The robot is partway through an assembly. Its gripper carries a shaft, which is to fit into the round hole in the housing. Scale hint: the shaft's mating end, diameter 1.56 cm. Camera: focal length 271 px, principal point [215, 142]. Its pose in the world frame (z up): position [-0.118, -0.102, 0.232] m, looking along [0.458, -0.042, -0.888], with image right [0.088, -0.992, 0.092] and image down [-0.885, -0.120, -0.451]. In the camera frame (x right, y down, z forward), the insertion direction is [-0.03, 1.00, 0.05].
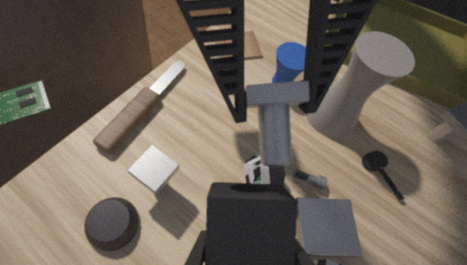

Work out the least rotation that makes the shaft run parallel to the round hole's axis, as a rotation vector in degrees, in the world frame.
[3, 0, -5]
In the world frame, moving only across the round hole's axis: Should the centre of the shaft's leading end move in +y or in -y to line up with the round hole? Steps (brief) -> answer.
Move right ≈ -12.9 mm, along [-0.03, -0.97, 0.23]
Move away from the camera ≈ -3.4 mm, along [0.51, -0.21, -0.83]
y: -12.9 × -0.97 + -3.4 × -0.21 = 13.2 mm
Final answer: +y
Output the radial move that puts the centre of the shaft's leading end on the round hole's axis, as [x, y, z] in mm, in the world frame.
[-1.4, 13.3, -0.1]
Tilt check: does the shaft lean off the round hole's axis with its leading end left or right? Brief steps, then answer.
Leading end at [276, 164]
30 mm back along its center line: [273, 104]
If it were straight, that would be at [278, 104]
The difference has a component of 5.6 px left
At about 2.07 px/mm, that's 5.6 / 2.07 = 2.7 mm
Its rear end leans asin(2.7 / 30) = 5° that way, so its leading end points right
Final answer: right
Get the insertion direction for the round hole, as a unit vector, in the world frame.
[-0.86, -0.09, -0.50]
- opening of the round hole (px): [249, 188]
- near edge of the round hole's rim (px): [248, 192]
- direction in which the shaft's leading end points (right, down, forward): [0.07, 1.00, 0.06]
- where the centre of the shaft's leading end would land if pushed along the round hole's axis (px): [275, 188]
